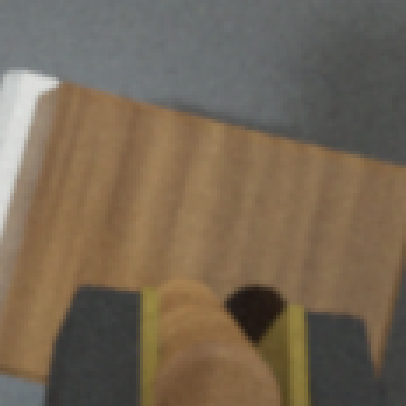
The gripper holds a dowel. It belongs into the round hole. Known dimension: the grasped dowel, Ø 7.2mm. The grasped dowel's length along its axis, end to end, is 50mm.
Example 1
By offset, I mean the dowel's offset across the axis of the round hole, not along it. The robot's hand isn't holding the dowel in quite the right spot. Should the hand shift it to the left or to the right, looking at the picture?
It should shift it to the right.
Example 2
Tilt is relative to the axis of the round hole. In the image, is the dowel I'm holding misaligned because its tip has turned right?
Yes
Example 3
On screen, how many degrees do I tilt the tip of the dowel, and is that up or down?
2°, up
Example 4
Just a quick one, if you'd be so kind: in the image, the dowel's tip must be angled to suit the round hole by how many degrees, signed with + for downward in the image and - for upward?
-2°
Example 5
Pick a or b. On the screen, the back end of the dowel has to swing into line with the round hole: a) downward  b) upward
a
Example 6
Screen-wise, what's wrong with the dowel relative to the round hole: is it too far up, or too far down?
It's too far up on the screen.
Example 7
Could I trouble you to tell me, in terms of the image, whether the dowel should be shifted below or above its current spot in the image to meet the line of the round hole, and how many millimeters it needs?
Below, 1.1 mm
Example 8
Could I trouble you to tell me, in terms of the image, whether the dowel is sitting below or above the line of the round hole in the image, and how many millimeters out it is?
Above, 1.1 mm
